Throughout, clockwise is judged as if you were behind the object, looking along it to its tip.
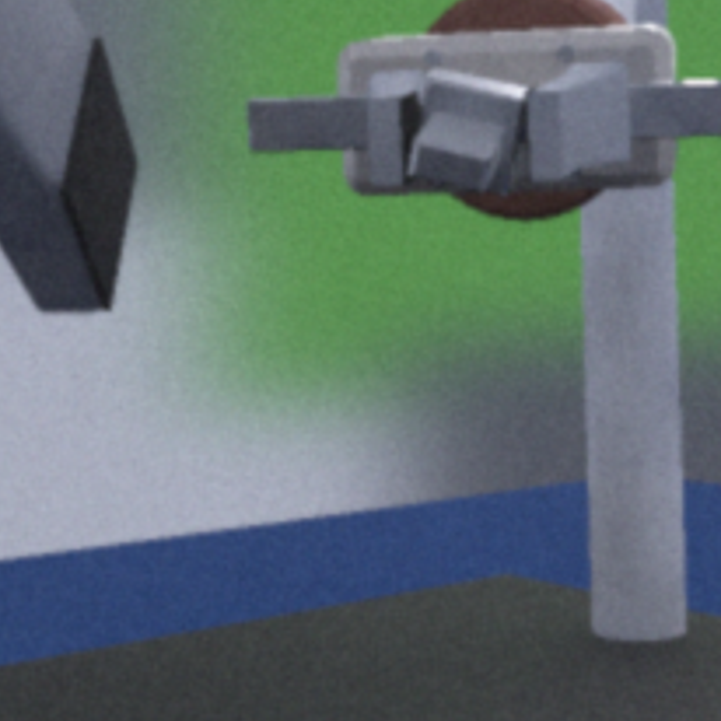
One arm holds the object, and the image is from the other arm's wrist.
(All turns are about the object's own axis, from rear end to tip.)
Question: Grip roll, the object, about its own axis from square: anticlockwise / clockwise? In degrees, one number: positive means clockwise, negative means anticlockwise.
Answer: -15
